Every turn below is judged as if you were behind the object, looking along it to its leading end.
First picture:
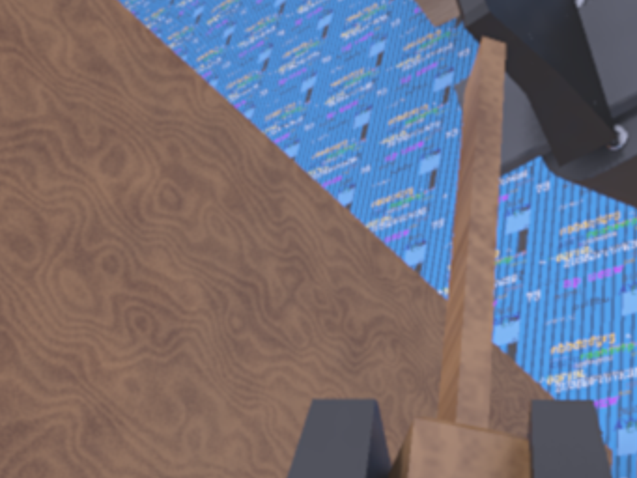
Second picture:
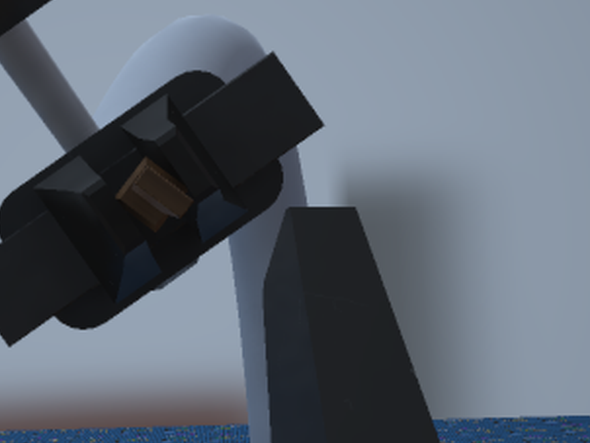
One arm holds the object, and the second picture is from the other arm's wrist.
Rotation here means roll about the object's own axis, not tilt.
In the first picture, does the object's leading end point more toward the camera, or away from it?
away
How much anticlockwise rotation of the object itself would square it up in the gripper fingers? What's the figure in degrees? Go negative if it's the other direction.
+18
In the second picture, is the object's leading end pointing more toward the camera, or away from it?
toward
